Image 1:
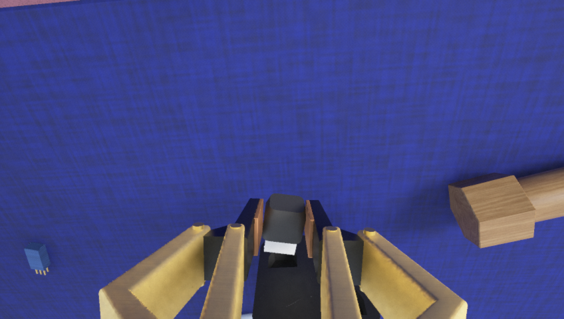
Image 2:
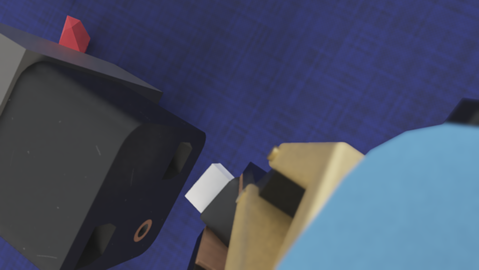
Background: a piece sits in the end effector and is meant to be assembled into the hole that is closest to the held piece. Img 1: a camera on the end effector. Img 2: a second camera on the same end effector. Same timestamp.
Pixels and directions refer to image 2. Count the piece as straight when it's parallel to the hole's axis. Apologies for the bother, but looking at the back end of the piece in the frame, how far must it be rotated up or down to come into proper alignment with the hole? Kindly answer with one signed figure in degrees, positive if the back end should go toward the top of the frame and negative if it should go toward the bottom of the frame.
+13°

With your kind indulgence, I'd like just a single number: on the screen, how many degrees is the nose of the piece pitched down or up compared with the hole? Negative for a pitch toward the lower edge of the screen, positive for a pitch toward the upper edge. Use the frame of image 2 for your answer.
+13°
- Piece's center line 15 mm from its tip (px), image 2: (230, 204)
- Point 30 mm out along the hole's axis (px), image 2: (236, 197)
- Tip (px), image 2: (205, 178)
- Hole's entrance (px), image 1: (282, 258)
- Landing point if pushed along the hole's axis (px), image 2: (176, 160)
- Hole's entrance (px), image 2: (178, 161)

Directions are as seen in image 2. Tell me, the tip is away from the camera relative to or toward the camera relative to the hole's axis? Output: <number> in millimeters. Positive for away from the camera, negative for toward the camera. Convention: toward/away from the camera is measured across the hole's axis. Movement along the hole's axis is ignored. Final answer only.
-3

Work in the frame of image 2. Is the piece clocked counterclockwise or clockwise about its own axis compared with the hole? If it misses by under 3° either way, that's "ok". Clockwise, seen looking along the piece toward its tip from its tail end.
ok
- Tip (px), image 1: (279, 244)
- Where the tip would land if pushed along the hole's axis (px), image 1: (282, 261)
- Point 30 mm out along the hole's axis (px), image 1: (277, 222)

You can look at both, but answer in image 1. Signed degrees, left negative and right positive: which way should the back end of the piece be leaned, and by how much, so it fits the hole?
-13°

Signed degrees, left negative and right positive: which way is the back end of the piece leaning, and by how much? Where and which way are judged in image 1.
+13°
